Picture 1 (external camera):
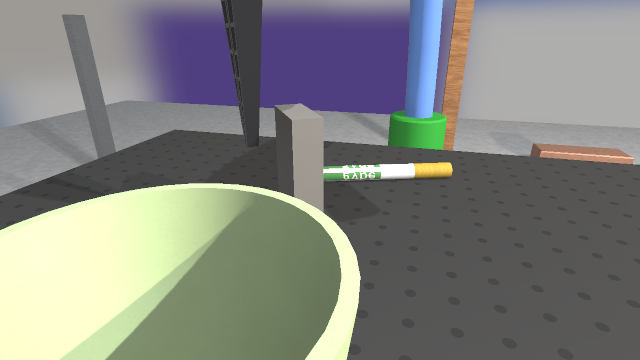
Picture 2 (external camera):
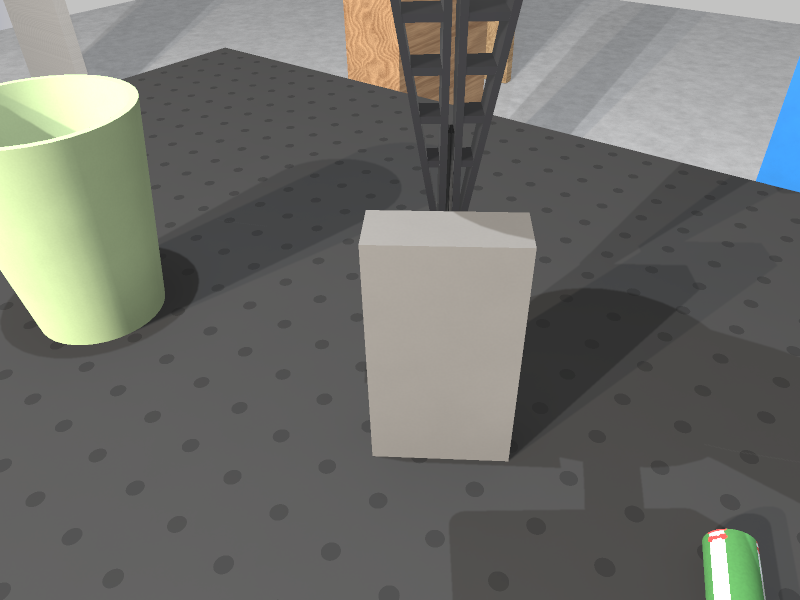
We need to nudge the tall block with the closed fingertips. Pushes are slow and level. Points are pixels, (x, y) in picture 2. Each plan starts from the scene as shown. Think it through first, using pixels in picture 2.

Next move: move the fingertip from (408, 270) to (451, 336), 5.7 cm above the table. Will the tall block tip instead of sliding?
Center of mass: (443, 346)
The push is 5.7 cm up, and the edge of the base is 1.2 cm past the center of mass.
Tipping takes table friction over about 0.2, and most tables have more.
Answer: Yes

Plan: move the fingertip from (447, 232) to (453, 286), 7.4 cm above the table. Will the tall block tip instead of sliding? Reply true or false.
Center of mass: (443, 346)
The push is 7.4 cm up, and the edge of the base is 1.0 cm past the center of mass.
Tipping takes table friction over about 0.1, and most tables have more.
Answer: true
